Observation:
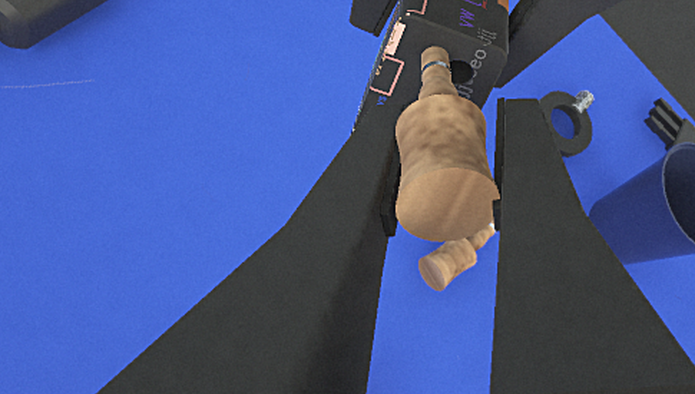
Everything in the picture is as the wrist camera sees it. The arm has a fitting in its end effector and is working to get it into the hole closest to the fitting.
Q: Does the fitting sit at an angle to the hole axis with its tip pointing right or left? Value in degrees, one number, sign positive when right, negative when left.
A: -9

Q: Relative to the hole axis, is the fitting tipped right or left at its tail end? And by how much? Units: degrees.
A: 9 deg right

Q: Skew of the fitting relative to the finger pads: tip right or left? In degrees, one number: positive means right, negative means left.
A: -9

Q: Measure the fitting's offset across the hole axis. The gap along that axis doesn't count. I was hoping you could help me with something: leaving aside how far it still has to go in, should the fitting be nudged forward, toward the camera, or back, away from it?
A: back

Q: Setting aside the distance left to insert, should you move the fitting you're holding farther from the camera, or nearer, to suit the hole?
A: Farther
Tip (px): [434, 57]
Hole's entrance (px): [457, 72]
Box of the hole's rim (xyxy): [442, 60, 472, 84]
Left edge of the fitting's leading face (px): [421, 56]
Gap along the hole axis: 1 mm
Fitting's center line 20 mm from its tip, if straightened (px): [422, 118]
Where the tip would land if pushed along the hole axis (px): [435, 55]
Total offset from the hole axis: 6 mm
